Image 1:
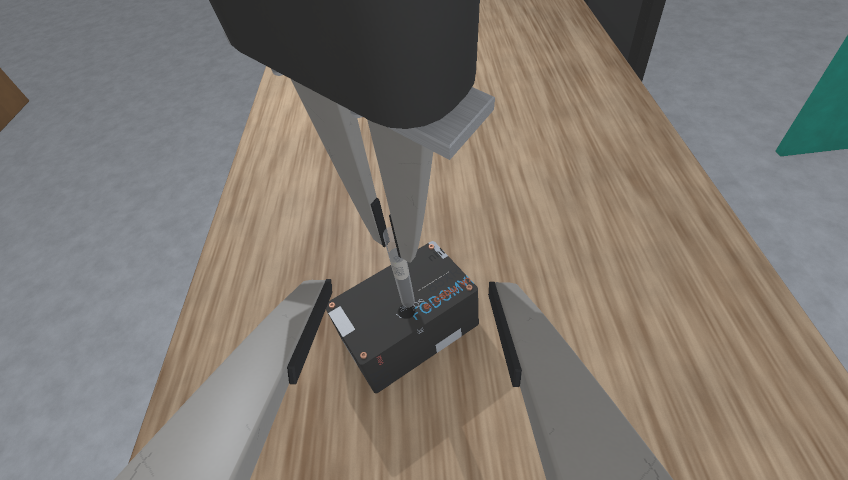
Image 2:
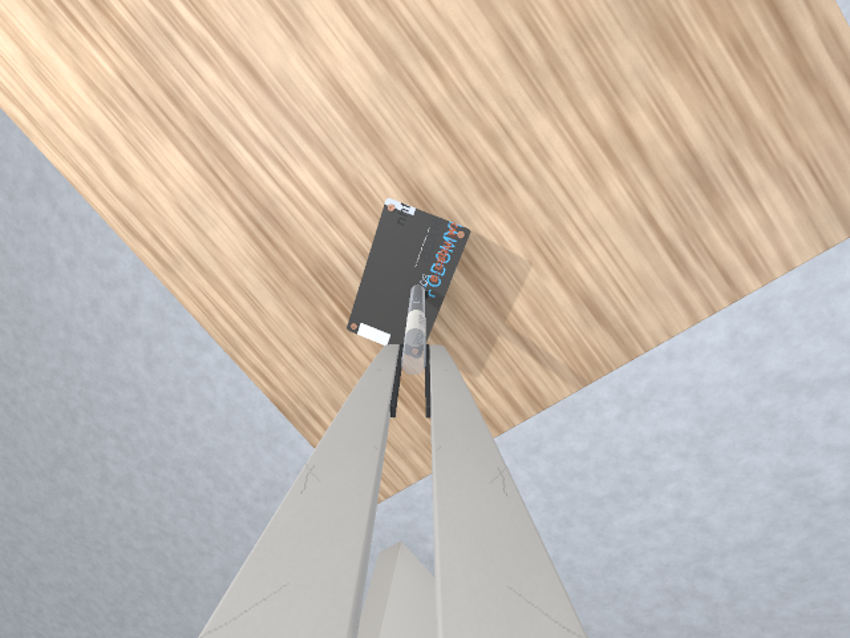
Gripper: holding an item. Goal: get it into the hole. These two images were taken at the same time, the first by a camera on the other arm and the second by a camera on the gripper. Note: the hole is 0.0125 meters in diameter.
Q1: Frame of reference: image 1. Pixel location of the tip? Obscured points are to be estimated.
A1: (408, 301)
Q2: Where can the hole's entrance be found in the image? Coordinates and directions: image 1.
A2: (406, 310)
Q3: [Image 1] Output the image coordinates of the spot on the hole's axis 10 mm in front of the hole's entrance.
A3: (404, 303)
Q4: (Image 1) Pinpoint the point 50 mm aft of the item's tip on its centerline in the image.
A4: (401, 272)
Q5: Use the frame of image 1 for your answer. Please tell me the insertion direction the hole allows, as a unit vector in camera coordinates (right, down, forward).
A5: [0.11, 0.64, 0.76]
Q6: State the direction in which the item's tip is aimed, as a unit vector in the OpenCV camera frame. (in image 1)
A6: [0.06, 0.49, 0.87]
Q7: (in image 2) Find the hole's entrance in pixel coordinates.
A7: (419, 293)
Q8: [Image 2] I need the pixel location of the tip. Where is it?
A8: (418, 291)
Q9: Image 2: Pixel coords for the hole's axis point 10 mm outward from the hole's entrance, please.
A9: (417, 296)
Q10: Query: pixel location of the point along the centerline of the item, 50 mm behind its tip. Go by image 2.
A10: (416, 318)
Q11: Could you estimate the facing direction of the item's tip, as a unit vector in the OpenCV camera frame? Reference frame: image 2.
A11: [0.00, -0.38, 0.92]
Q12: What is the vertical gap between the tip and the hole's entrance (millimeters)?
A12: 8.3 mm
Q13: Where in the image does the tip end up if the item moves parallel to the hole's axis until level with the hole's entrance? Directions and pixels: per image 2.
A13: (420, 288)
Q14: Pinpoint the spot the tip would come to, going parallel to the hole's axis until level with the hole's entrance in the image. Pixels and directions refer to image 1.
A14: (409, 307)
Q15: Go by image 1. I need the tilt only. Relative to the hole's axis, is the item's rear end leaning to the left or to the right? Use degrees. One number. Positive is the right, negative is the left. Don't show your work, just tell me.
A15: 0
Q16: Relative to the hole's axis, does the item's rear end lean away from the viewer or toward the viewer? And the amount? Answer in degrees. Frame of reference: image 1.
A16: Toward, 11 deg
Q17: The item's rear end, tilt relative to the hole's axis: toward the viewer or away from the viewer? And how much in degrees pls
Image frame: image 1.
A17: Toward, 11 deg
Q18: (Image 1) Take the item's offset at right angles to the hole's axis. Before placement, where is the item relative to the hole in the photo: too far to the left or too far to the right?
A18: It's too far to the right.
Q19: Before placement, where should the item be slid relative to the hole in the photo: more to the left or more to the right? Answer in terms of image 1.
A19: It should be slid more to the left.
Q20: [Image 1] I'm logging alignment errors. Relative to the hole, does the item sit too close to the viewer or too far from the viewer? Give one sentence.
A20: It sits too far from the viewer.
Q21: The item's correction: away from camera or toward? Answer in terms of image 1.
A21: Toward the camera.
